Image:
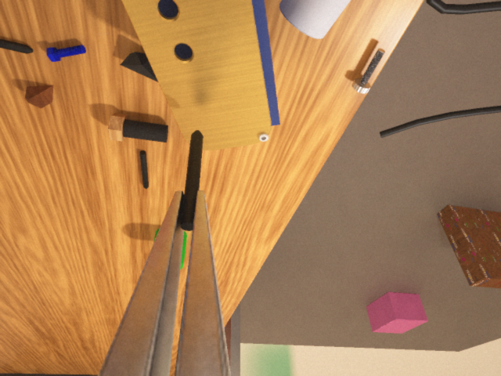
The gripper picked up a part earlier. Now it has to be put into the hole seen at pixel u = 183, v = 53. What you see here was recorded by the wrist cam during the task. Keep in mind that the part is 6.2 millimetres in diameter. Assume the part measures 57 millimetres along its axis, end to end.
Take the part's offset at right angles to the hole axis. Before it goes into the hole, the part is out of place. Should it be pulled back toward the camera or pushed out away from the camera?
Pulled back

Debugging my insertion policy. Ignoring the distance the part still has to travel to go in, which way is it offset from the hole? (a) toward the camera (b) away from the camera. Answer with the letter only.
b

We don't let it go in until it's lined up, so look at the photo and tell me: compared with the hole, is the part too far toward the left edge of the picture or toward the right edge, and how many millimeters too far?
Toward the right edge, 12.3 mm

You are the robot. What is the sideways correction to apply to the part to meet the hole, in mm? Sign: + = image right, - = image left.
-12.3 mm

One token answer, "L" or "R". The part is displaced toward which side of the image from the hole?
R
